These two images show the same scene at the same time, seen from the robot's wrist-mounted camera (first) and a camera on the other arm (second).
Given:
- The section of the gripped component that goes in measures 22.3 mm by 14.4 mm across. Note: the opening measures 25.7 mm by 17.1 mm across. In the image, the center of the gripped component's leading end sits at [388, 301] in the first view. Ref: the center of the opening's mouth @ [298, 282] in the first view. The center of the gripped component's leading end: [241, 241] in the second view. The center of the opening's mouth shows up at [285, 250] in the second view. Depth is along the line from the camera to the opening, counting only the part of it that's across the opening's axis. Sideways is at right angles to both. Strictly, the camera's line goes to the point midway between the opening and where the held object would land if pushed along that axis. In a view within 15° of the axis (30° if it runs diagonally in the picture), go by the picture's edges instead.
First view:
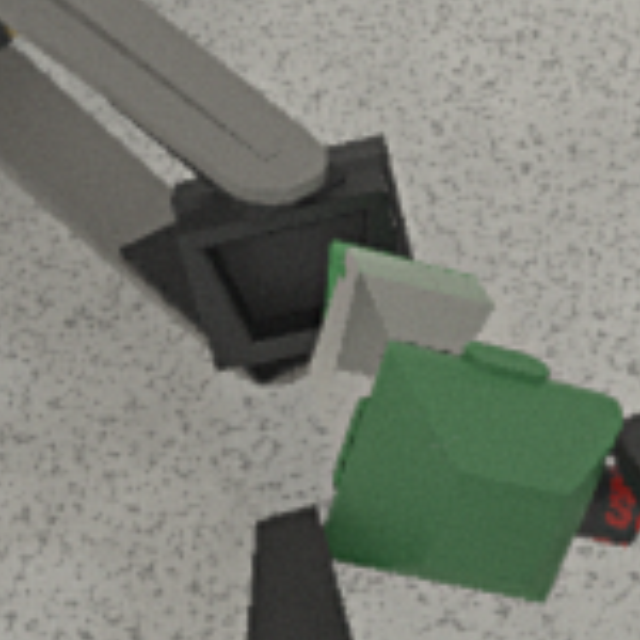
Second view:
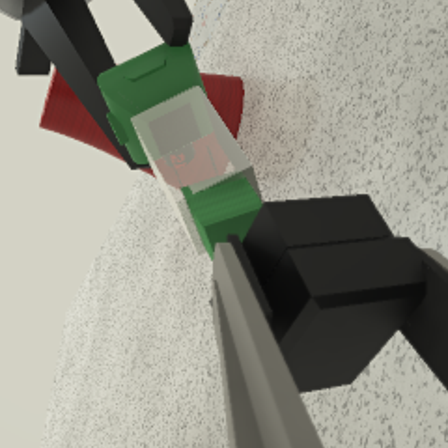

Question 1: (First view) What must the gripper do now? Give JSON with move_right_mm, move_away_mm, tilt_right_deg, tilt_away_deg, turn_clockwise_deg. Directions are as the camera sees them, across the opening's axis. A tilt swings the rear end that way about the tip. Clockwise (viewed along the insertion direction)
{"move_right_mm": -13.4, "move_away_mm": 1.6, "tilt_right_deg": -7, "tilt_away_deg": 1, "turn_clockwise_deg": -31}
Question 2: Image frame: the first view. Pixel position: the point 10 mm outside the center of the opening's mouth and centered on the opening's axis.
[298, 309]
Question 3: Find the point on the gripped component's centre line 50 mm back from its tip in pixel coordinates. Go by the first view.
[462, 459]
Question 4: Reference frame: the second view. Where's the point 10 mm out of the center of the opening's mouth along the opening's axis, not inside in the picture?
[265, 212]
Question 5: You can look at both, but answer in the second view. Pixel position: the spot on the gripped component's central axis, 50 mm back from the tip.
[163, 110]
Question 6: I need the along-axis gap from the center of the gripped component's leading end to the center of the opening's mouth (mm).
13.0 mm
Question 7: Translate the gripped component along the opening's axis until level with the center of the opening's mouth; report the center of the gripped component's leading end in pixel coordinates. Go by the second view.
[264, 288]
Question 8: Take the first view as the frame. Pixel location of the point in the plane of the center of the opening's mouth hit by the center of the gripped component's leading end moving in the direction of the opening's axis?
[384, 267]
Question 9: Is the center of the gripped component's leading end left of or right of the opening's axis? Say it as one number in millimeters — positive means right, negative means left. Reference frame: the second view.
-7.5
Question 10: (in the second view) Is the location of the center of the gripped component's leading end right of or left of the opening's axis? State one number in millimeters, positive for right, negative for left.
-7.5
